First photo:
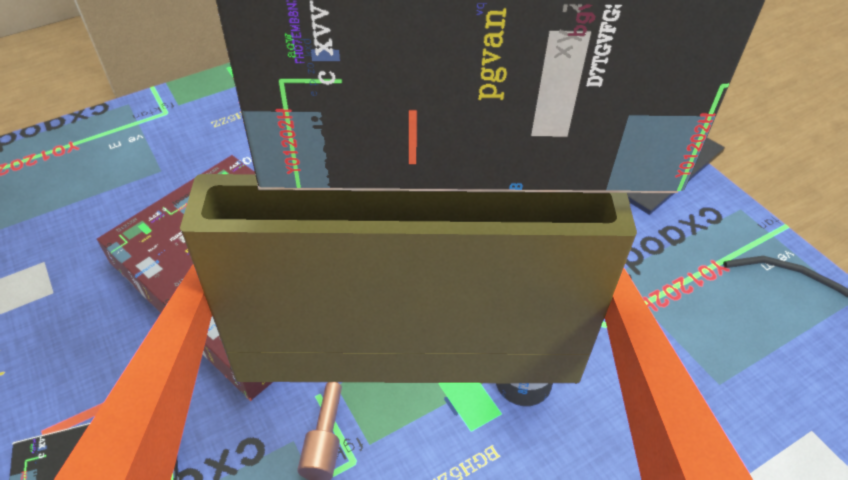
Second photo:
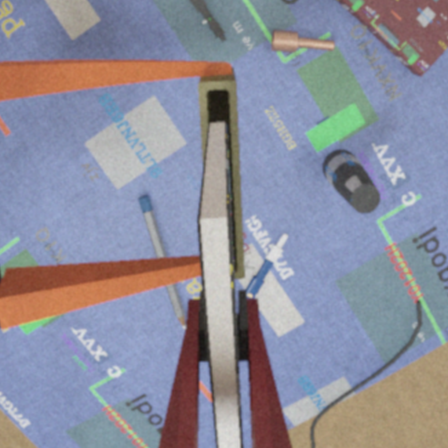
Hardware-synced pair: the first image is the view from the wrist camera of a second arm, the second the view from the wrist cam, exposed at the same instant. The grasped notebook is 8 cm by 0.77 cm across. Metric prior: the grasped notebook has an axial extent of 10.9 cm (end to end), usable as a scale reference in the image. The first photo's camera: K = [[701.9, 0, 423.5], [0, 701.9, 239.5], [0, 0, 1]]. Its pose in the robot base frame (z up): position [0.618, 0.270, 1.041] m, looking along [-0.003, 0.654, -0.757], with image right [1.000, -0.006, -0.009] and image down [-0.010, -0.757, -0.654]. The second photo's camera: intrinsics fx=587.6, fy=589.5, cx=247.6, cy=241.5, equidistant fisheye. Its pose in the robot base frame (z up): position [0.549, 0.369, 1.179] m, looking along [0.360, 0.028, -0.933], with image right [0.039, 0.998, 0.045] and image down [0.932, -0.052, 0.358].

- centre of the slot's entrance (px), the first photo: (410, 203)
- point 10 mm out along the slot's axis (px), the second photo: (222, 193)
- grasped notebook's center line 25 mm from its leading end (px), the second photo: (222, 240)
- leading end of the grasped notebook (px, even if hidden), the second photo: (222, 217)
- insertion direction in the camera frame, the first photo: [-0.02, 0.65, 0.76]
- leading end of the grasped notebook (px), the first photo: (471, 180)
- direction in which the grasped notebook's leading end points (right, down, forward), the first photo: [-0.02, 0.65, 0.76]

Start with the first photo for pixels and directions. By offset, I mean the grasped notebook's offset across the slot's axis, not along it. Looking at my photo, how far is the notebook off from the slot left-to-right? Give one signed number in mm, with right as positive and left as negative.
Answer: +11.6 mm
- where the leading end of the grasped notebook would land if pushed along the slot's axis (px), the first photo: (468, 206)
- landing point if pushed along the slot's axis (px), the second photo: (222, 211)

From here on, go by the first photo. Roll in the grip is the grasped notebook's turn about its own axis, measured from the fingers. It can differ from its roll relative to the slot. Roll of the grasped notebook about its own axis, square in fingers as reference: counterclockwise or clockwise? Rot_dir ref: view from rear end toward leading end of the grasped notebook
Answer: counterclockwise
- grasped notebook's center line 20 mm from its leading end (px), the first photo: (479, 95)
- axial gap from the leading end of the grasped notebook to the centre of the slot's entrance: 0.0073 m
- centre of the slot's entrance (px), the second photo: (222, 185)
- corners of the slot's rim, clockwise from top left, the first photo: (208, 185), (610, 189), (618, 223), (199, 219)

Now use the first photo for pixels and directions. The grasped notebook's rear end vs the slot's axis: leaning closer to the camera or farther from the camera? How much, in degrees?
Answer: 0 deg
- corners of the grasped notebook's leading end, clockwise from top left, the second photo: (210, 124), (224, 123), (233, 301), (221, 301)
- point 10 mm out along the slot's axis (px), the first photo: (410, 167)
